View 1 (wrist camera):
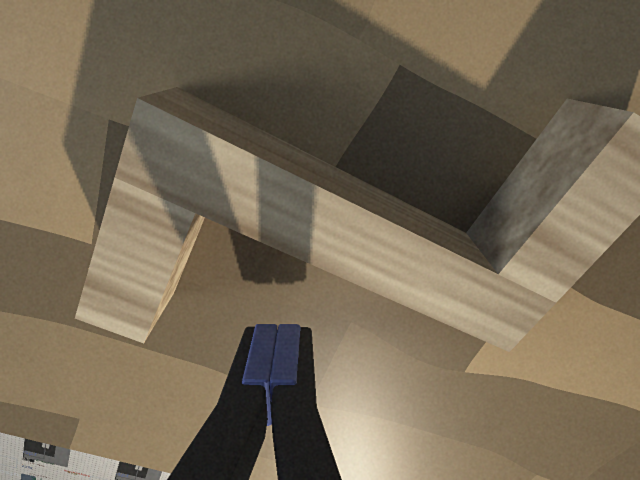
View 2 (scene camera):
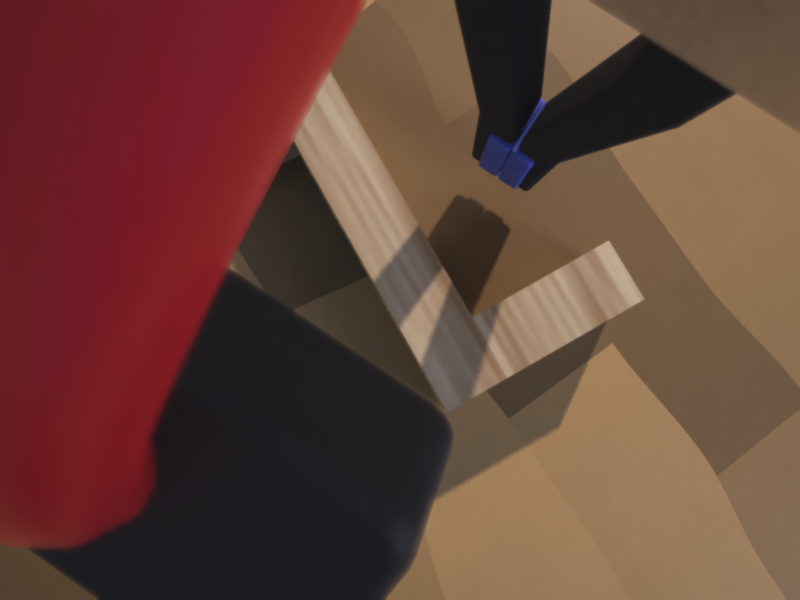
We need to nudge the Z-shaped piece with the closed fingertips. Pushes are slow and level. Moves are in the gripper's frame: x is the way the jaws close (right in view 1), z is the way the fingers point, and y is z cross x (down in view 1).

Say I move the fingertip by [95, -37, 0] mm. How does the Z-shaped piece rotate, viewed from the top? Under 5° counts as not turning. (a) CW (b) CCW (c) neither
b
